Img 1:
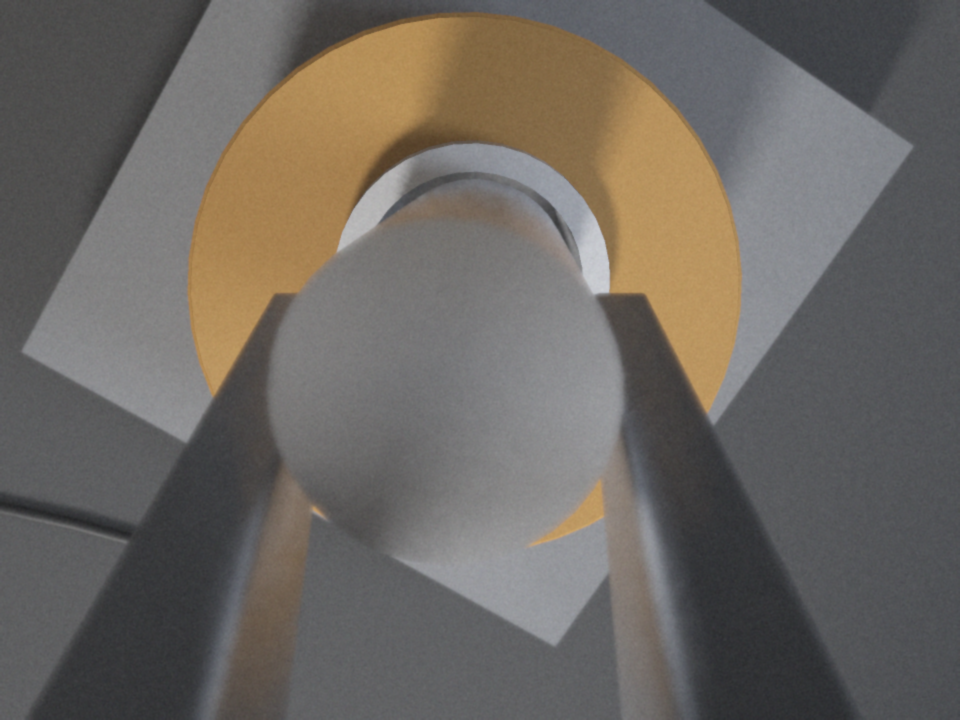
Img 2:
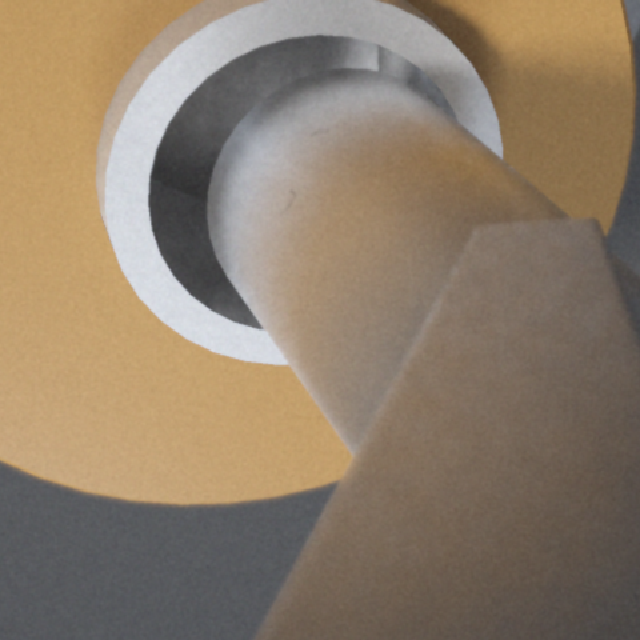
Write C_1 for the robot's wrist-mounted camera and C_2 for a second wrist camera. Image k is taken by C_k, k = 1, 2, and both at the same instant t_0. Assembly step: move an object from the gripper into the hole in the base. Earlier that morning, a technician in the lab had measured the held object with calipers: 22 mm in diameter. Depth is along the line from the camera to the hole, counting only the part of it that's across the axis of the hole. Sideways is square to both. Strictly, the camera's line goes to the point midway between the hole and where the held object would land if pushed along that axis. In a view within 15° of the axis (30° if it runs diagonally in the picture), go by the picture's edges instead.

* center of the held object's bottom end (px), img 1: [474, 273]
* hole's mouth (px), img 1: [472, 283]
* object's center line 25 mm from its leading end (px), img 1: [466, 305]
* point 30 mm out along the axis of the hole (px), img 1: [480, 350]
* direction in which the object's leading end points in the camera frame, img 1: [0.02, -0.19, 0.98]
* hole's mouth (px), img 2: [314, 193]
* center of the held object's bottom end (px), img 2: [341, 201]
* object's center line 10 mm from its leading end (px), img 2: [387, 251]
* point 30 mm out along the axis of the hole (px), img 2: [435, 393]
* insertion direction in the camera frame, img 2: [-0.40, -0.58, 0.71]
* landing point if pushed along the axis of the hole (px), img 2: [334, 189]
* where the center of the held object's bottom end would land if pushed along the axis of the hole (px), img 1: [473, 270]
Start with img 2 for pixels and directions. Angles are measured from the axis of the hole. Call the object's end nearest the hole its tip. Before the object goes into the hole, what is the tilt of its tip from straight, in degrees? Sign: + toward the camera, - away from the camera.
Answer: -1.6°
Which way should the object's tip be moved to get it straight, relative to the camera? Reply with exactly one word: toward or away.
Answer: toward
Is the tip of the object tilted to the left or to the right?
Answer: The tip is tilted to the left.
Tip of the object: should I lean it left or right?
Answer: Right.
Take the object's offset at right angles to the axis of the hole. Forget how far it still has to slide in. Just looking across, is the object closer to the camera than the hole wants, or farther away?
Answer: farther away
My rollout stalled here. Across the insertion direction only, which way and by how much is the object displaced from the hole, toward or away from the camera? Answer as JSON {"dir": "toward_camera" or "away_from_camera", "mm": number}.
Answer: {"dir": "away_from_camera", "mm": 1}
